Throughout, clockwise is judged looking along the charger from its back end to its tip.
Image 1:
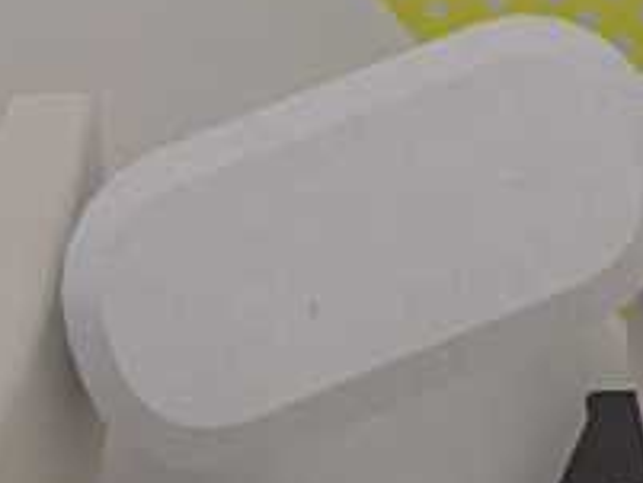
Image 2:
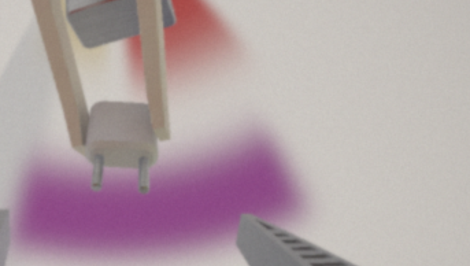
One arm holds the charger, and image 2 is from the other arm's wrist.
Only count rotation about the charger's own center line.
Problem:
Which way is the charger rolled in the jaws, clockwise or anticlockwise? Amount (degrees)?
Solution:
anticlockwise, 19.2°
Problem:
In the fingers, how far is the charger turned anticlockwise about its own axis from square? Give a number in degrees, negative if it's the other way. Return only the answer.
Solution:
19.2
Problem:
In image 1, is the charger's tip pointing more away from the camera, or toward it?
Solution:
away
